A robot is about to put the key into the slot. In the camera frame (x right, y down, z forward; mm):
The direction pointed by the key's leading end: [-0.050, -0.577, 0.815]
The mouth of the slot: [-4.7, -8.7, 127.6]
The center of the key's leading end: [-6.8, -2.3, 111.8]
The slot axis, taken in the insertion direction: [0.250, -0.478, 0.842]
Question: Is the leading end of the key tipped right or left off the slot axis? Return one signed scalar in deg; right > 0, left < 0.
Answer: -17

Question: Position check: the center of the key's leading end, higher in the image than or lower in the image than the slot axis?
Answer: higher

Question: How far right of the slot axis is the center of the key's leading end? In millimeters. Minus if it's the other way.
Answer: +2.2

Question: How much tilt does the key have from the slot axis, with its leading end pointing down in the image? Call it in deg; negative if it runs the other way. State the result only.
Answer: -6
